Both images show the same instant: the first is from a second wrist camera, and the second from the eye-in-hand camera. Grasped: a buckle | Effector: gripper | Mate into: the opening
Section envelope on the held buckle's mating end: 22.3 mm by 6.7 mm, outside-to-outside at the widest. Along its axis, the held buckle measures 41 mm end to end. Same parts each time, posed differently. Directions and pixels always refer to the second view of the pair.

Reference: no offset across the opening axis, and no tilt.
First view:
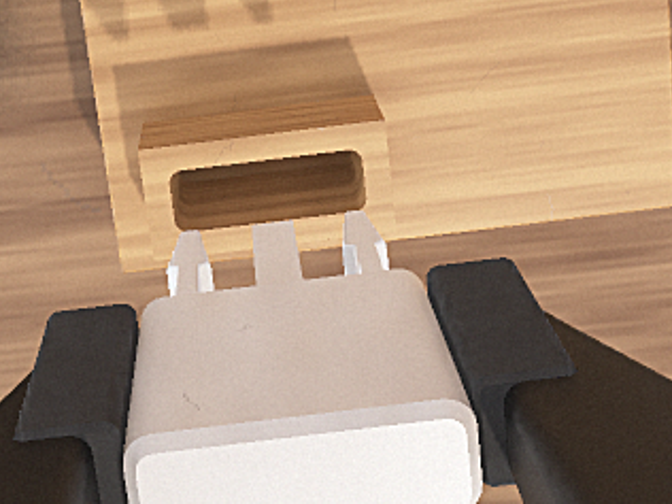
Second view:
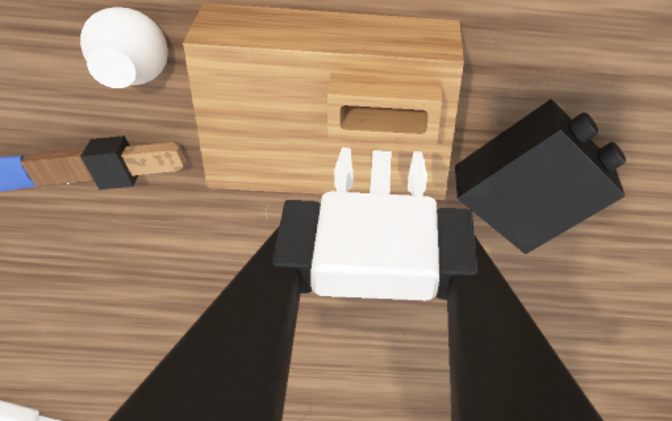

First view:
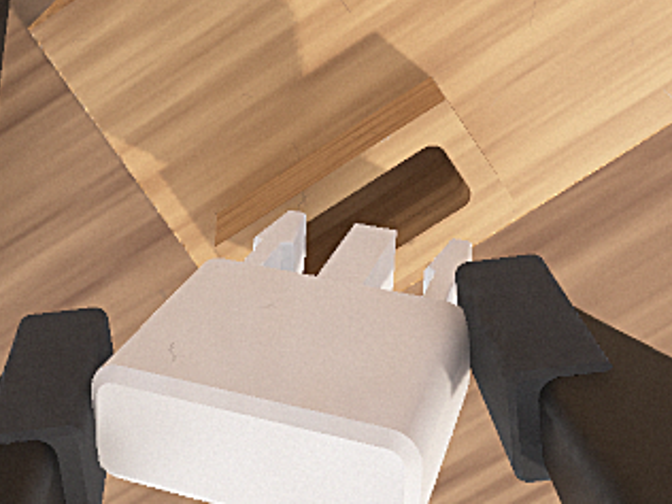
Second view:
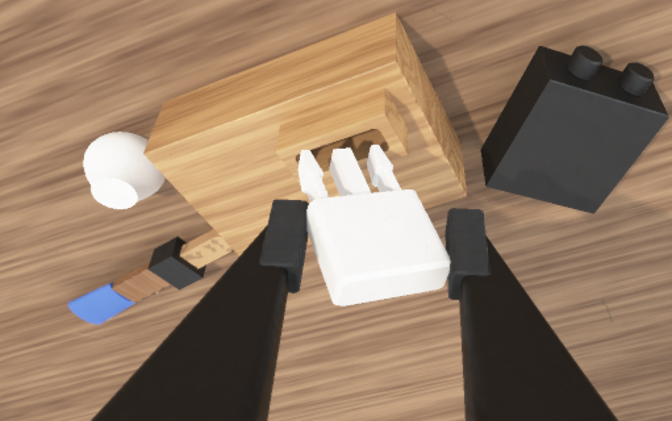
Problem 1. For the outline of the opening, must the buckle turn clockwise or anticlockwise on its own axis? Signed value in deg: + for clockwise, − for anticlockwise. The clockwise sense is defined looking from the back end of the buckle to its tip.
-36
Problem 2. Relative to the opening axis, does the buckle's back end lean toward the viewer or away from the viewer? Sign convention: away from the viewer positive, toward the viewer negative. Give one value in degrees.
0

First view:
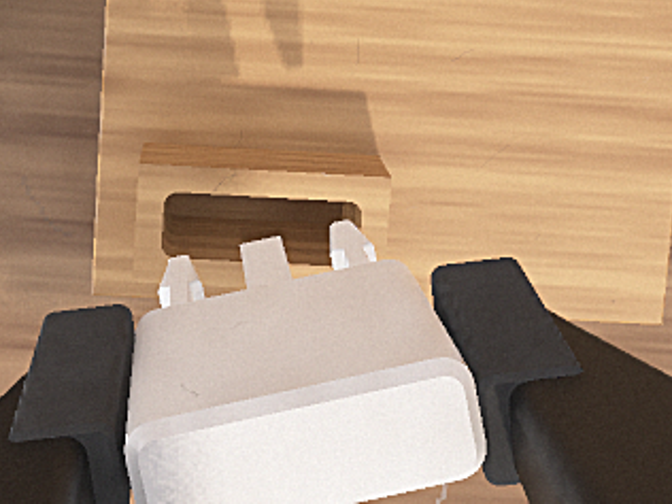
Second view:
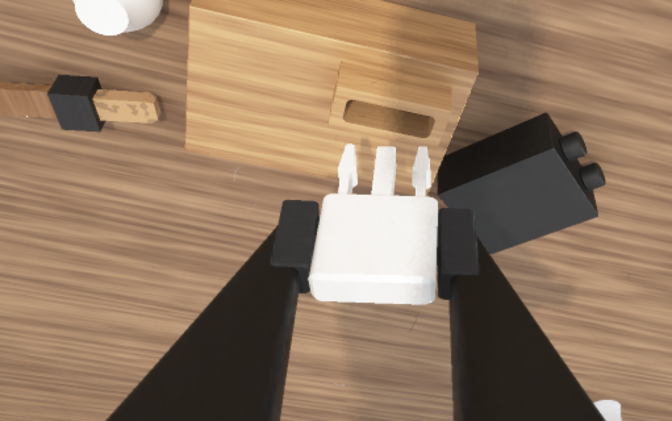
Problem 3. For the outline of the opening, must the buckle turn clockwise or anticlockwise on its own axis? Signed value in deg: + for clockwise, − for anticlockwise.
15
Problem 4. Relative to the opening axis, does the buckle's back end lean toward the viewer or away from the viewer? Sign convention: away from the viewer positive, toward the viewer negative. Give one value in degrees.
0
